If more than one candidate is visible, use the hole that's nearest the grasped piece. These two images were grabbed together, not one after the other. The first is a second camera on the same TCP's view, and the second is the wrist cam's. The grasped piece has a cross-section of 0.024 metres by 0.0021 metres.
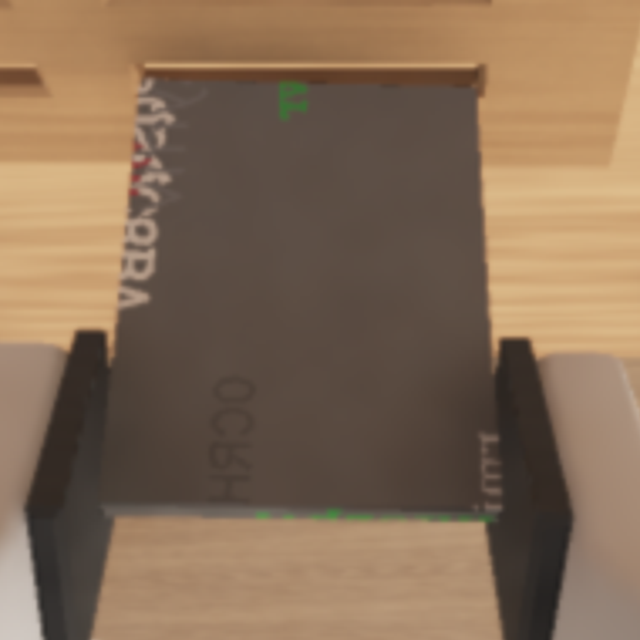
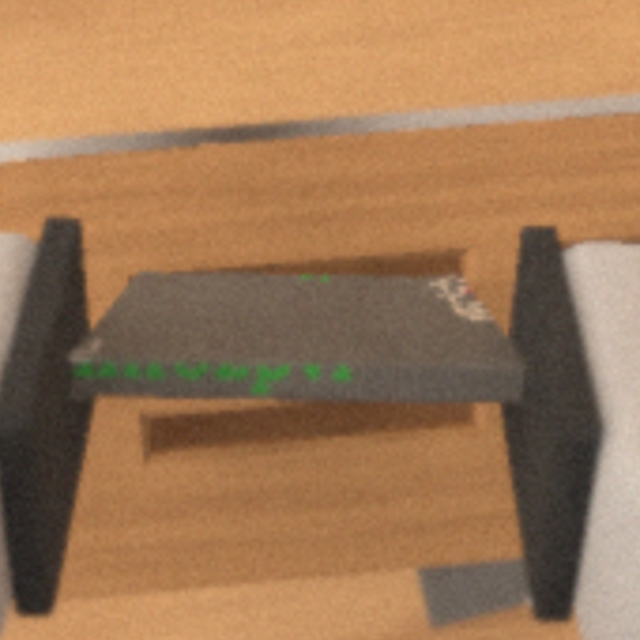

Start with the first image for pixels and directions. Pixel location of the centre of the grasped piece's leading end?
(308, 90)

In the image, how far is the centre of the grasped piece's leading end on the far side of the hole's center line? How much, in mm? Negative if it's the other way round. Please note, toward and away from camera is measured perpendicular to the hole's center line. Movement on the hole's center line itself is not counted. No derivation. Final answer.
0.0

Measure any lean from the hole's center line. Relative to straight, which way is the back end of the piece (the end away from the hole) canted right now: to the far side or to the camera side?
Camera side

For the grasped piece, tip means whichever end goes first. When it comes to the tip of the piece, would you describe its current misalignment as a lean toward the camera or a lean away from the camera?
Away

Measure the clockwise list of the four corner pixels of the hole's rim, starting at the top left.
(133, 69), (478, 69), (477, 93), (141, 92)

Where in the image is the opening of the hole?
(305, 81)

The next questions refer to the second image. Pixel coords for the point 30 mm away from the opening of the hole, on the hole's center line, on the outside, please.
(327, 349)

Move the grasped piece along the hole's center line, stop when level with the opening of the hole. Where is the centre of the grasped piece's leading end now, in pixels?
(300, 287)

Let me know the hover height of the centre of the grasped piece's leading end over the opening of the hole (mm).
0.7

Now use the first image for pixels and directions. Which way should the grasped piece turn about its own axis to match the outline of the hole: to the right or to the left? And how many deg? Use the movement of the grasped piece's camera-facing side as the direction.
5° left

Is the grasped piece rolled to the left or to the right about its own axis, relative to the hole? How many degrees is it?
5° right

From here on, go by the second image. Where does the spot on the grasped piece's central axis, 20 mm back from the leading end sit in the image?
(299, 338)

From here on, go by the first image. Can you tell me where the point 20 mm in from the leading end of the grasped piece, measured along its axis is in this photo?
(304, 336)

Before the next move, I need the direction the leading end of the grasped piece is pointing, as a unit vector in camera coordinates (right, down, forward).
[0.00, -0.87, 0.49]

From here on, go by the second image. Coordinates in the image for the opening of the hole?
(303, 287)

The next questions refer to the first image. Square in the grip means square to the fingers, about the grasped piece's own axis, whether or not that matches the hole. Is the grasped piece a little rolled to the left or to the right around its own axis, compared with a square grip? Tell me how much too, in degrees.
0°

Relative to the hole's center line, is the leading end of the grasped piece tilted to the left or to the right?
left

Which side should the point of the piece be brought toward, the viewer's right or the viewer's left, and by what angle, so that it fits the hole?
The viewer's right, 2°

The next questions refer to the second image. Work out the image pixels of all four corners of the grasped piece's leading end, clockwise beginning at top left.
(138, 271), (462, 276), (461, 304), (138, 299)

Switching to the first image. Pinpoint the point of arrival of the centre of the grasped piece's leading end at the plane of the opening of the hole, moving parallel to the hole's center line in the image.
(309, 82)

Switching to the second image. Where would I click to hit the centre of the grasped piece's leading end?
(300, 288)
